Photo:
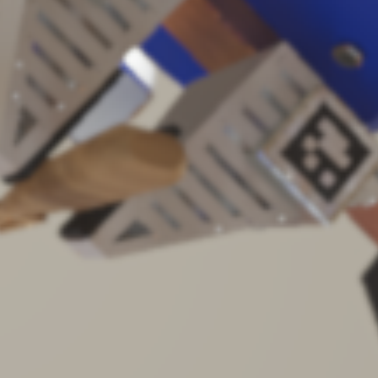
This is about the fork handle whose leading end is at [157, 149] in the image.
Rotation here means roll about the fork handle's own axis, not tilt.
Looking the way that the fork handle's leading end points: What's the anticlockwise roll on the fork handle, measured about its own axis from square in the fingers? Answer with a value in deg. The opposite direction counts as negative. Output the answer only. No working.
-29.3
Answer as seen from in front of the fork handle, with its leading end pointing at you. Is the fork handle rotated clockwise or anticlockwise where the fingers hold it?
anticlockwise
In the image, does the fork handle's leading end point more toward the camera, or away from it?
toward
